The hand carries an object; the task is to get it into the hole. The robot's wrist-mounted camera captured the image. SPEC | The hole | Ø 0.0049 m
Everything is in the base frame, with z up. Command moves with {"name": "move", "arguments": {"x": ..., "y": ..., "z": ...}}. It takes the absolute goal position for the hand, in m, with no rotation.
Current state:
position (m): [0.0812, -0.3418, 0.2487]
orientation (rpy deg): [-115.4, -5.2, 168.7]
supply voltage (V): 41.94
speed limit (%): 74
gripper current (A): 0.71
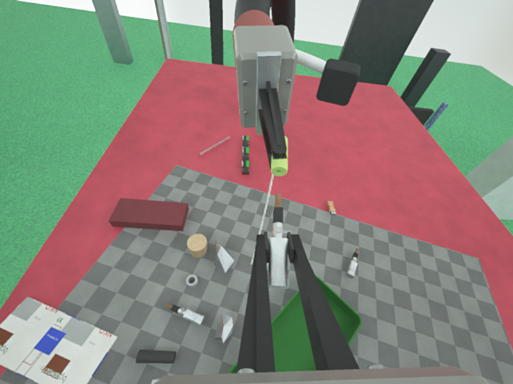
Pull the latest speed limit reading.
74%
